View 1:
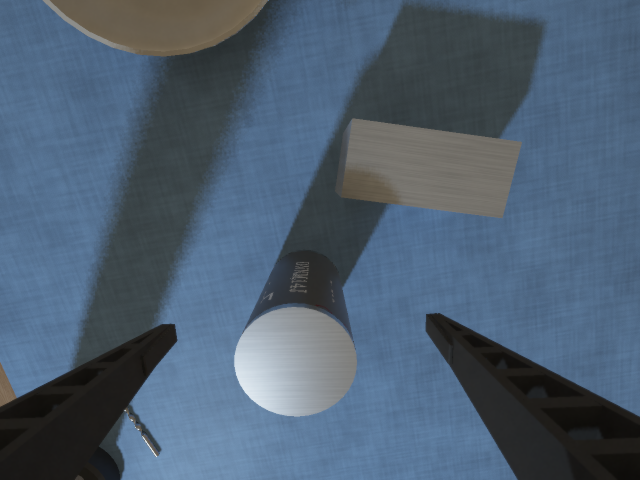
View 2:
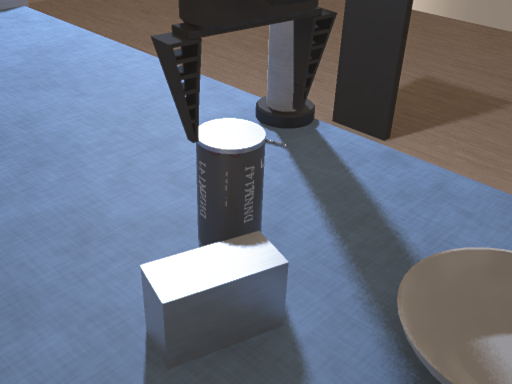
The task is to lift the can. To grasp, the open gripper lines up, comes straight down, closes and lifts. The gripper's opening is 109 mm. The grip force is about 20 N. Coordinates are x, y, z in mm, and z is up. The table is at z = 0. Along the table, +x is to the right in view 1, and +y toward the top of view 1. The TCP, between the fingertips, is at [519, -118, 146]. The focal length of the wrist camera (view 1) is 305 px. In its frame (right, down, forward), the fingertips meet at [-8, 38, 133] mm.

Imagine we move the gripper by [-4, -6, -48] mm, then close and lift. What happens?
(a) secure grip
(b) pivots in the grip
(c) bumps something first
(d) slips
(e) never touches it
d

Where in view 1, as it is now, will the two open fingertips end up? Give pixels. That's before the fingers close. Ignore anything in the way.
[207, 300] and [389, 293]

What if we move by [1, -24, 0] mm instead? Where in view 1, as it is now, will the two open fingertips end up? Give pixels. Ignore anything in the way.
[183, 380] and [423, 371]

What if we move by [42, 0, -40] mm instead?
[283, 295] and [475, 288]

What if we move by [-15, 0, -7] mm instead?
[151, 324] and [388, 315]

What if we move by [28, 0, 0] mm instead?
[241, 331] and [490, 322]
